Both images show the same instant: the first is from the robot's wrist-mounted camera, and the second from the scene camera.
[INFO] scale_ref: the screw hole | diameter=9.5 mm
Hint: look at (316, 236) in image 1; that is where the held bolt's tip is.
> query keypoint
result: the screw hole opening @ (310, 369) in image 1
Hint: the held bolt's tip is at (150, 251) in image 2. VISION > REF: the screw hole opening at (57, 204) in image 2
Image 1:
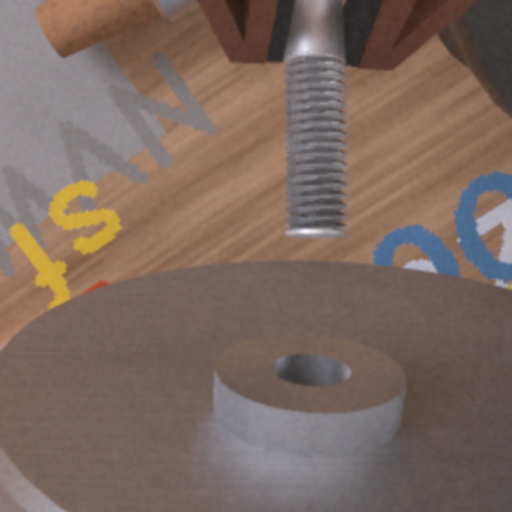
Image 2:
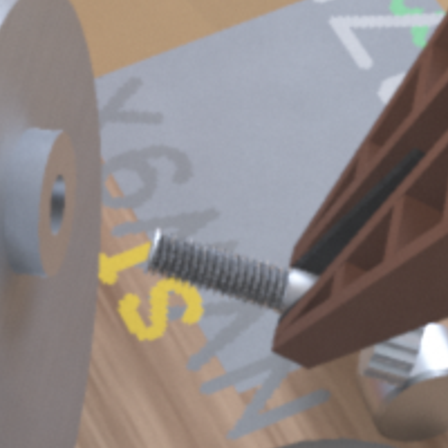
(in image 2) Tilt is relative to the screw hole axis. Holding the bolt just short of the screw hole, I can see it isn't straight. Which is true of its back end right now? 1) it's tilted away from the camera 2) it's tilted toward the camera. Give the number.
1
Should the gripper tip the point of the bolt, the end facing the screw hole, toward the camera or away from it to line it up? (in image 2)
Away from it
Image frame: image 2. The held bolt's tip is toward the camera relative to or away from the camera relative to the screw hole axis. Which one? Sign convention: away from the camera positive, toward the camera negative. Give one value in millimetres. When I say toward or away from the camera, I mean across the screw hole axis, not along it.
6.0
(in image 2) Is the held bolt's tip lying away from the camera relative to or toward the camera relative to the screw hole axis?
away
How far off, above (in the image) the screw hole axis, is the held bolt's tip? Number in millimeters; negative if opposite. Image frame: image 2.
-5.9
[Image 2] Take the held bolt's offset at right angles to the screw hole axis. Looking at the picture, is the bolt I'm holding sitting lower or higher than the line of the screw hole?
lower
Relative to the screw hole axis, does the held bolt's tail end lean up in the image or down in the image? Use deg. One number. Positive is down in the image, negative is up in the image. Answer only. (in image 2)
11
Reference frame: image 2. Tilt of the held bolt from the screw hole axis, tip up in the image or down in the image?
up
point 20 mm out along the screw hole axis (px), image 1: (322, 203)
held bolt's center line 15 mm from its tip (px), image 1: (315, 117)
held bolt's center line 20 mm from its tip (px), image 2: (269, 286)
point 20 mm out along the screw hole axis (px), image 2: (181, 216)
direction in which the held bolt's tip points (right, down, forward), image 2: [-0.95, -0.28, -0.13]
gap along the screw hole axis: 14.2 mm
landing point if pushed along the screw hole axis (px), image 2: (62, 242)
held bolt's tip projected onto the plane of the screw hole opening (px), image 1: (309, 343)
